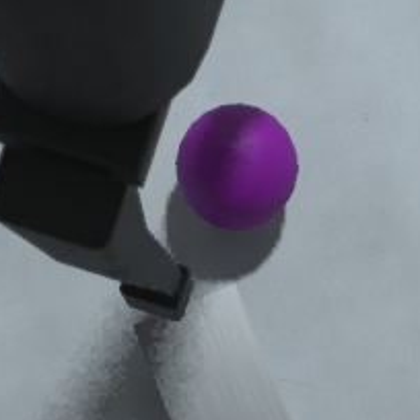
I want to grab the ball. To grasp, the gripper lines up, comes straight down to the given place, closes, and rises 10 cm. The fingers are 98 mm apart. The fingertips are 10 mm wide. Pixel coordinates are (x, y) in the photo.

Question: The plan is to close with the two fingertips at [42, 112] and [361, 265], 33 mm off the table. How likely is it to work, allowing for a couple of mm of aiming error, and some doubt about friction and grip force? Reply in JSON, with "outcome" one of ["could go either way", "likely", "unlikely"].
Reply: {"outcome": "unlikely"}
